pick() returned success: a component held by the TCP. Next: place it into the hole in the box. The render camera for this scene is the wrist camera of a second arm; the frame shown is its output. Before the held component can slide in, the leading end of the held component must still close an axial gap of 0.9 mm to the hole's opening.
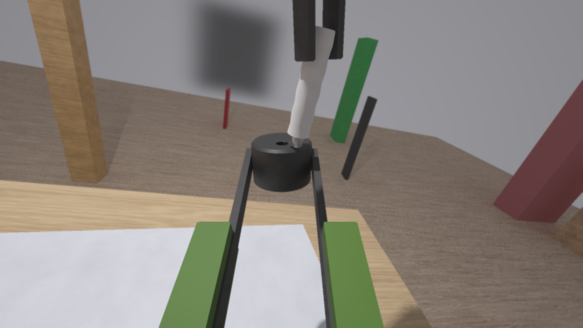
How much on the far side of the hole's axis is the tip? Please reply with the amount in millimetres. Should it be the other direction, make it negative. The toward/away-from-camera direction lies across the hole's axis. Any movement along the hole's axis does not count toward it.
-6
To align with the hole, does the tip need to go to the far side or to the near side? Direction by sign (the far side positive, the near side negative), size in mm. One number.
6
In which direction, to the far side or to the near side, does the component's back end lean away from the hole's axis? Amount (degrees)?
Near side, 4°
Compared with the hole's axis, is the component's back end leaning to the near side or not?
Yes
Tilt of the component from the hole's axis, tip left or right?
Left
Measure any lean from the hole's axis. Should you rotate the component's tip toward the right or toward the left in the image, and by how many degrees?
Toward the right, 12°
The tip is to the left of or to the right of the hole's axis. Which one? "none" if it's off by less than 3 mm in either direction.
Right
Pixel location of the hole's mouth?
(282, 143)
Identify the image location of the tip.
(295, 145)
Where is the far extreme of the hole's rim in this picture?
(282, 141)
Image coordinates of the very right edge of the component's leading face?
(301, 146)
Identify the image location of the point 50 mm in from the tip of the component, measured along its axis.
(319, 43)
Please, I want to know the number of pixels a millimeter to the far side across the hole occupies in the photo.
0.6
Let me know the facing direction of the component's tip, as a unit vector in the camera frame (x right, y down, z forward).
[-0.21, 0.87, 0.45]
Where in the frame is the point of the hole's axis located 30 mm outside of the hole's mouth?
(281, 88)
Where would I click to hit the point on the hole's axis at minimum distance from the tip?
(282, 141)
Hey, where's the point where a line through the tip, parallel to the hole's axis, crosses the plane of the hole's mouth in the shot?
(295, 146)
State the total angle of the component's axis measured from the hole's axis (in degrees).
13°
